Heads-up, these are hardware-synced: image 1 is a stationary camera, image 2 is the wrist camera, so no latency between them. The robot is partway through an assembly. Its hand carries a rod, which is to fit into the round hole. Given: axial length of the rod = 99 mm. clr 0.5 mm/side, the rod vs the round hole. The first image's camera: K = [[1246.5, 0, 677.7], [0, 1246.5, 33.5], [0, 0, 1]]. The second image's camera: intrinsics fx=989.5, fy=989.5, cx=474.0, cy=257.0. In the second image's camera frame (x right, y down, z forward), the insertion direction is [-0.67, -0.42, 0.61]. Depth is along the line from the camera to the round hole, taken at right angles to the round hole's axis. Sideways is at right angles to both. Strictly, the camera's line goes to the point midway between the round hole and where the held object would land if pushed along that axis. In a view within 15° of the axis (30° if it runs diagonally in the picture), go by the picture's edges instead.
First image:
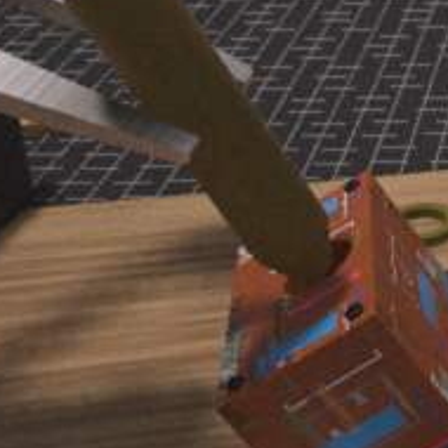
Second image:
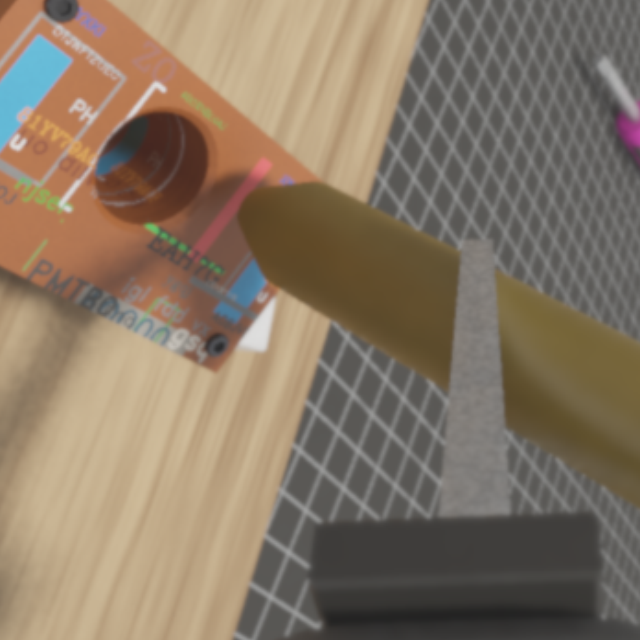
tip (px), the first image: (315, 270)
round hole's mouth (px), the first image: (315, 264)
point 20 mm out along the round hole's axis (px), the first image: (273, 212)
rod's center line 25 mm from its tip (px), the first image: (266, 201)
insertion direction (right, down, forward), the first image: [0.45, 0.78, 0.42]
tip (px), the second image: (257, 210)
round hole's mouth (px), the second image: (157, 171)
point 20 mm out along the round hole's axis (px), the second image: (213, 215)
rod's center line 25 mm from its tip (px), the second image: (347, 260)
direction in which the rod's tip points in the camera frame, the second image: [-0.76, -0.38, 0.53]
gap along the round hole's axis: 7.0 mm
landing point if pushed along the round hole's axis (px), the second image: (238, 196)
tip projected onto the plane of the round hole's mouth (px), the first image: (330, 289)
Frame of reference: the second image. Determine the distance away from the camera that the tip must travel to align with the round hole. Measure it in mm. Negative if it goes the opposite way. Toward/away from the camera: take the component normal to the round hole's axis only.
-18.0
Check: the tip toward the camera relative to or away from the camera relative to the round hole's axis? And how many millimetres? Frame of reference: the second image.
away, 18.0 mm
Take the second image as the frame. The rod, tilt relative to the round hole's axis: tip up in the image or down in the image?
down
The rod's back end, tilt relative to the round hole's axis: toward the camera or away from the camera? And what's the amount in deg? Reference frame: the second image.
away, 5 deg
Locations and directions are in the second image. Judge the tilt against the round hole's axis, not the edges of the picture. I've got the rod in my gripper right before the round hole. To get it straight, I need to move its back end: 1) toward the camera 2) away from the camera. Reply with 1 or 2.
1
